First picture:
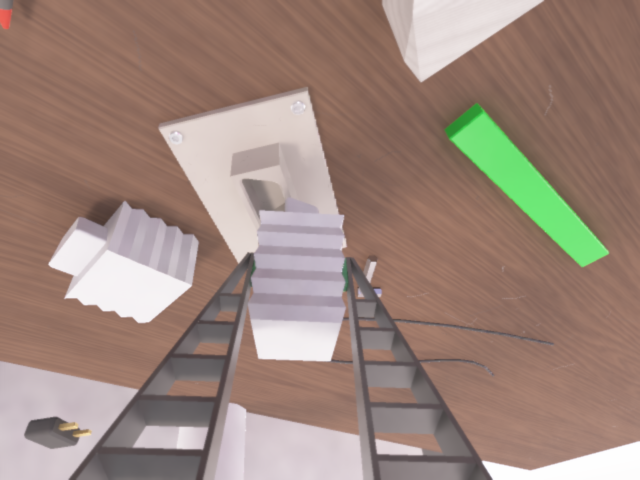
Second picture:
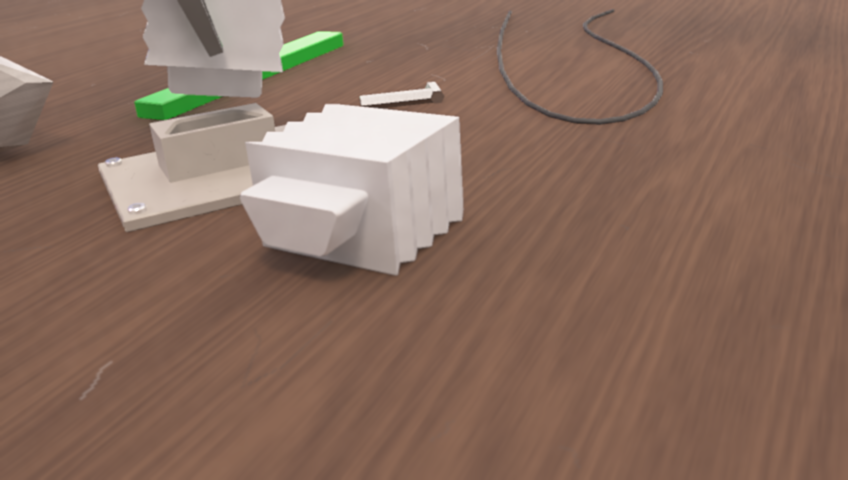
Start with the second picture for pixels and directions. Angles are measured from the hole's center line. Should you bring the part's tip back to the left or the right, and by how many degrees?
The right, 9°

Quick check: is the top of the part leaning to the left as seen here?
No.

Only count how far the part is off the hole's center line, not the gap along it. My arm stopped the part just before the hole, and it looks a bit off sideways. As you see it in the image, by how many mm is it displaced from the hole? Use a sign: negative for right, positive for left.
-3.8 mm

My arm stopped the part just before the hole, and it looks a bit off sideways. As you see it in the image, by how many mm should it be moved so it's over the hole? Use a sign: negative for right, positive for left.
+3.8 mm

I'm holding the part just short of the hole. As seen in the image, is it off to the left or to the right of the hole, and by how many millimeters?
To the right, 3.8 mm

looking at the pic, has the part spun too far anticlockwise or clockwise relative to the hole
clockwise

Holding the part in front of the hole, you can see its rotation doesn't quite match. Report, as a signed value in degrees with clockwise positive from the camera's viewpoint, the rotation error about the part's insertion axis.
+16 degrees

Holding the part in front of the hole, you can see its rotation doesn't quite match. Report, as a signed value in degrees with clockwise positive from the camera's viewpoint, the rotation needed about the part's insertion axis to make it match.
-16 degrees

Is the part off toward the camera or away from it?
away

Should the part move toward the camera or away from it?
toward

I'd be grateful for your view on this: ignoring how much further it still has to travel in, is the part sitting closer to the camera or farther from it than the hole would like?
farther

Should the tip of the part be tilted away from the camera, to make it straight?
No

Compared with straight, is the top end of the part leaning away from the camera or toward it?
Toward

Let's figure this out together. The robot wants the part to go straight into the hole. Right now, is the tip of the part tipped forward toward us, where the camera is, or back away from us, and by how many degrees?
Back away from us, 6 degrees.
